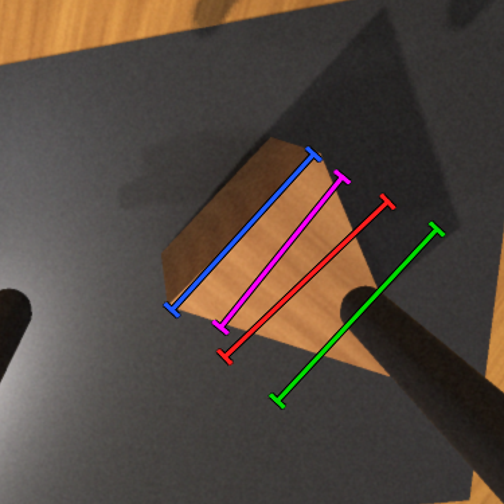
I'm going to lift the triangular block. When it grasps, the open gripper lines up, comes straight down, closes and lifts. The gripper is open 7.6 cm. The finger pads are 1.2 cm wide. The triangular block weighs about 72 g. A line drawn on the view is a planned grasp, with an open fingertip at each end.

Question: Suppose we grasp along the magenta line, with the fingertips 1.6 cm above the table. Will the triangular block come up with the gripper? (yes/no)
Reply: yes
